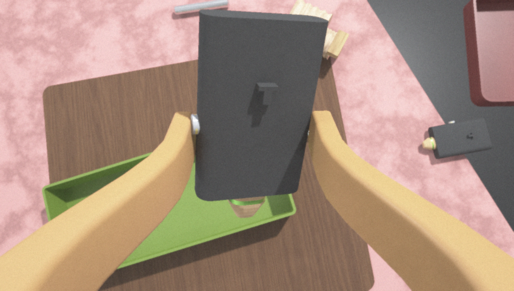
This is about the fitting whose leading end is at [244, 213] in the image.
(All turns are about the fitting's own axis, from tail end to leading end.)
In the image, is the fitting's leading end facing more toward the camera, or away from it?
Away

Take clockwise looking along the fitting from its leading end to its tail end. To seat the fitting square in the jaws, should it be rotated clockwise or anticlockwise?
Anticlockwise

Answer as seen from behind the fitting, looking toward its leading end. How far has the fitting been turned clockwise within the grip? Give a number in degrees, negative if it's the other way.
-16

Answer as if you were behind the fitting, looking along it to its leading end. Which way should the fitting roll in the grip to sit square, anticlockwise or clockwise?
Clockwise

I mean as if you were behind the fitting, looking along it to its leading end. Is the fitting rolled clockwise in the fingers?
No
